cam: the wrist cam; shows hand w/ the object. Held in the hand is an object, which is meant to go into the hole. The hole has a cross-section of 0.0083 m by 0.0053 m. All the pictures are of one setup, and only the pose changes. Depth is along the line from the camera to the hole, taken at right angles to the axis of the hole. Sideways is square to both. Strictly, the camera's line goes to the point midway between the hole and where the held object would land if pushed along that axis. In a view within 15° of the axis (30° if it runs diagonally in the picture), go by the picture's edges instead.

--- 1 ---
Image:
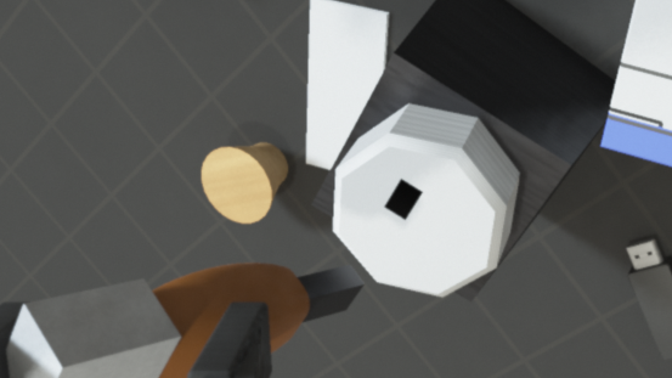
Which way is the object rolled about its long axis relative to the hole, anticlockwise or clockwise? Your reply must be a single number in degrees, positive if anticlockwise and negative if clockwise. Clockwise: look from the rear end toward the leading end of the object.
-3
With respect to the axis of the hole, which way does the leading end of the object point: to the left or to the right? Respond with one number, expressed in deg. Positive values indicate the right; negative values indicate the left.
32
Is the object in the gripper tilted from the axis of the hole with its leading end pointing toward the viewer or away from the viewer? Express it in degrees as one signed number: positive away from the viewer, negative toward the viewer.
0
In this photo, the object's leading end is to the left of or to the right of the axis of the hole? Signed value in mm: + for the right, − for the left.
-0.4
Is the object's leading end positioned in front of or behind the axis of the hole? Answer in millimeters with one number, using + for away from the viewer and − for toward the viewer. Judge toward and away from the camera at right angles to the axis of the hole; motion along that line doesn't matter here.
3.7
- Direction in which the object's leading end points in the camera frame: [0.66, -0.21, 0.72]

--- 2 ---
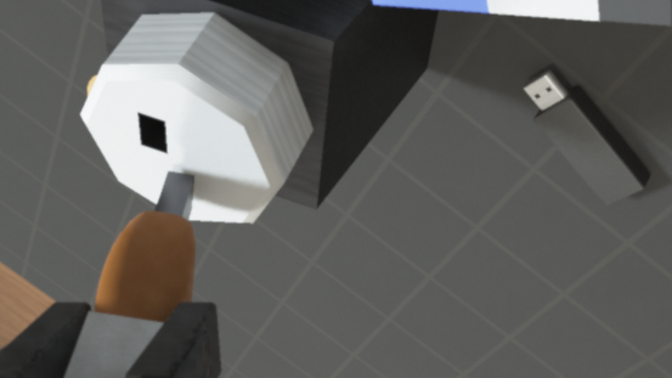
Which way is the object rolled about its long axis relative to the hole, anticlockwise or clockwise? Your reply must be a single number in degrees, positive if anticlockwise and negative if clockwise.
-1
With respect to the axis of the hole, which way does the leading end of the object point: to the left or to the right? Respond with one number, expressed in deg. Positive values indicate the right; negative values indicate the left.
-8
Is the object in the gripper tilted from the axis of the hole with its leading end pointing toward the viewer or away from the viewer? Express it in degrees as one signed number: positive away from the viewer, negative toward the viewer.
16
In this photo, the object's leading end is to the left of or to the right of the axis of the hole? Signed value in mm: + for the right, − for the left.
9.3
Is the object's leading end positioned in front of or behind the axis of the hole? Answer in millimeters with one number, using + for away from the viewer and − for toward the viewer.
7.4
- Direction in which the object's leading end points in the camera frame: [0.00, -0.68, 0.73]

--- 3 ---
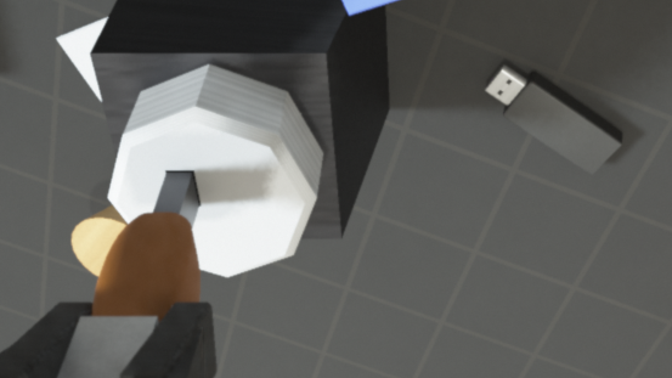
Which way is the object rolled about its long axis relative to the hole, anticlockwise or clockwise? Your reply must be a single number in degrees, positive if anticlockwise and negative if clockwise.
0
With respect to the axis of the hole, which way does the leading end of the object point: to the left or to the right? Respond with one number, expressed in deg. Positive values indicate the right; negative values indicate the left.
0
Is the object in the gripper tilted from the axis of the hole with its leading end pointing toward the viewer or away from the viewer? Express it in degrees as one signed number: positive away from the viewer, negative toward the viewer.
0
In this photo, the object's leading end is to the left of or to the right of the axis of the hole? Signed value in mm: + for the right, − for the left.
0.0
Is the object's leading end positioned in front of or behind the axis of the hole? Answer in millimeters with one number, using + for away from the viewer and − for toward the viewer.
0.0
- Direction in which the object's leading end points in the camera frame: [0.00, -0.68, 0.73]

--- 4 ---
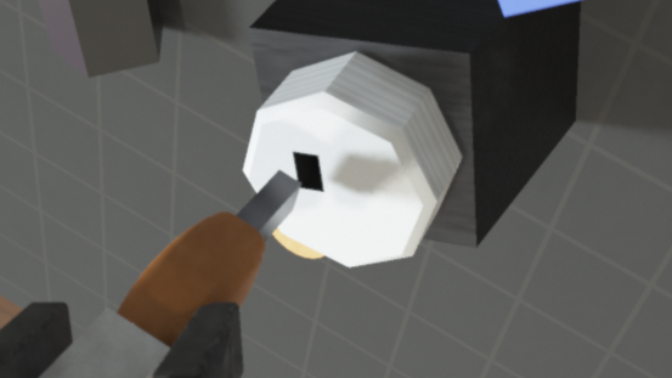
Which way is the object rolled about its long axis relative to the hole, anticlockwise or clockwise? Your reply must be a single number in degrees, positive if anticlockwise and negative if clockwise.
-25
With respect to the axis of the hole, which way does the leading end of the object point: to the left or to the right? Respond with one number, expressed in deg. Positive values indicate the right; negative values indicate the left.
4
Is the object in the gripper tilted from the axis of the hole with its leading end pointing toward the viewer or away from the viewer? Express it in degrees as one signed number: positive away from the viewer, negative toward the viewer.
-8
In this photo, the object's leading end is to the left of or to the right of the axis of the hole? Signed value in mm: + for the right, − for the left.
-1.2
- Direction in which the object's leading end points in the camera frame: [0.45, -0.67, 0.60]

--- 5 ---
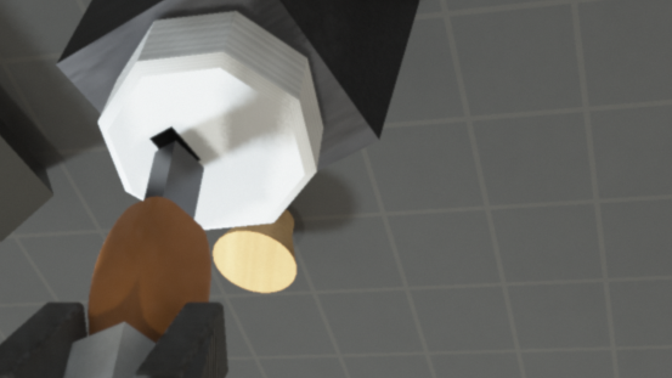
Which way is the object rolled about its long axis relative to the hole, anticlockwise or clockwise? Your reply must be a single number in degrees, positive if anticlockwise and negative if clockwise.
1
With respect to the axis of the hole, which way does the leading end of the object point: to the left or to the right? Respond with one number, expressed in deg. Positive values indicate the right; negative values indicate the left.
-4
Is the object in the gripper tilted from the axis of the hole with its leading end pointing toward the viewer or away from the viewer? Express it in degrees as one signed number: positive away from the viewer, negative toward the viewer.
-10
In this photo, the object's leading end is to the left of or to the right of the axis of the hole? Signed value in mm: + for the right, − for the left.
1.3
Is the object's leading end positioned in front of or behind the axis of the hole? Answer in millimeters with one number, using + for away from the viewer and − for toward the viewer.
0.9
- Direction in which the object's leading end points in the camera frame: [0.00, -0.81, 0.59]

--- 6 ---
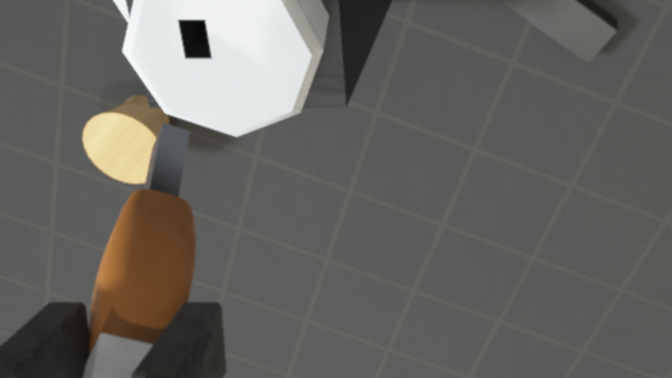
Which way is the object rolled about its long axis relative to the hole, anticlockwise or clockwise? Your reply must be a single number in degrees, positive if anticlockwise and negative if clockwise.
-27
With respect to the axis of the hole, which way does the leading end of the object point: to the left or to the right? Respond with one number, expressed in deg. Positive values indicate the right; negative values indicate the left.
-7
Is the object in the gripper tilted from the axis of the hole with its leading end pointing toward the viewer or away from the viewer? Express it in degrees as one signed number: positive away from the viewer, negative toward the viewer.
-17
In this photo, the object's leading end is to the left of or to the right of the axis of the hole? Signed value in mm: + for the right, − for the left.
1.9
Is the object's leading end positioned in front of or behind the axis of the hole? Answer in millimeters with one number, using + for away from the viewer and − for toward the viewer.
3.4
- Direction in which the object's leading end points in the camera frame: [0.03, -0.88, 0.47]

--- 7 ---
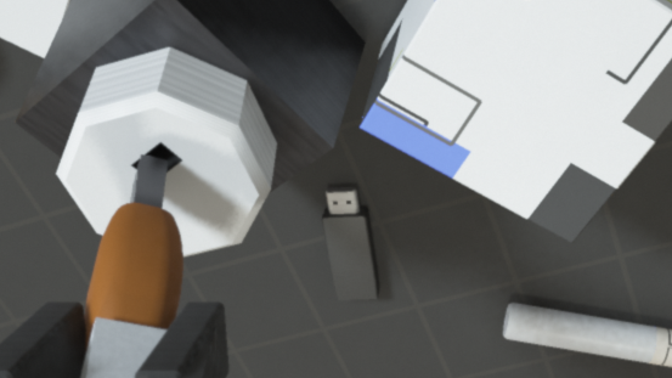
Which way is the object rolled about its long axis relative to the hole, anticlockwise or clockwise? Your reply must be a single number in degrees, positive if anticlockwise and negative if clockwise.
29
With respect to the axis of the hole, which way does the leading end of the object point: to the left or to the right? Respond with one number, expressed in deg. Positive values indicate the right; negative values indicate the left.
-5
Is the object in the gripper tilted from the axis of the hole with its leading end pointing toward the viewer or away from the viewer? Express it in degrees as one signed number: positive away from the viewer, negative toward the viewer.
-2
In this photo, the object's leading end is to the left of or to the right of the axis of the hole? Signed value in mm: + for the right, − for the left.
-0.7
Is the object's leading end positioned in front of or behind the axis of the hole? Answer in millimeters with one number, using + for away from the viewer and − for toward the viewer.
1.2
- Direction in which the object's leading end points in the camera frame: [-0.10, -0.75, 0.65]

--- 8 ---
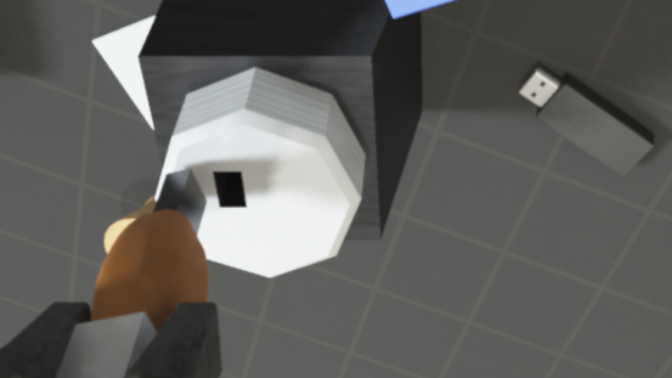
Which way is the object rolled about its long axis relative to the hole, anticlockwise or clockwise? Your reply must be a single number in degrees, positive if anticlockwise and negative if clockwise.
14
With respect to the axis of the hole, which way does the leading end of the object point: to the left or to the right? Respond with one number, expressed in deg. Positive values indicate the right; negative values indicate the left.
0
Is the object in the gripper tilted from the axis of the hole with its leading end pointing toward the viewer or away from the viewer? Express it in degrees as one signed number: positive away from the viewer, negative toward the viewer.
-1
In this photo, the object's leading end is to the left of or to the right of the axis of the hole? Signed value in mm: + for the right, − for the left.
-7.6
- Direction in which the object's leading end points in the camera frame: [0.01, -0.69, 0.72]
